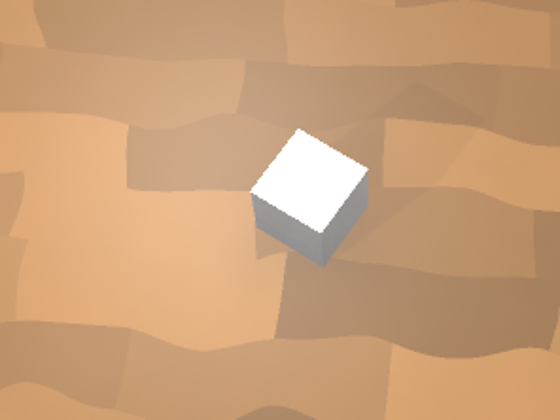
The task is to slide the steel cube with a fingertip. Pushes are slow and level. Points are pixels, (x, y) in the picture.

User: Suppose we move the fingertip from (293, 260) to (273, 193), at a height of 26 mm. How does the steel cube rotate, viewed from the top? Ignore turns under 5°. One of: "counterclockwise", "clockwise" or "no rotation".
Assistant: clockwise
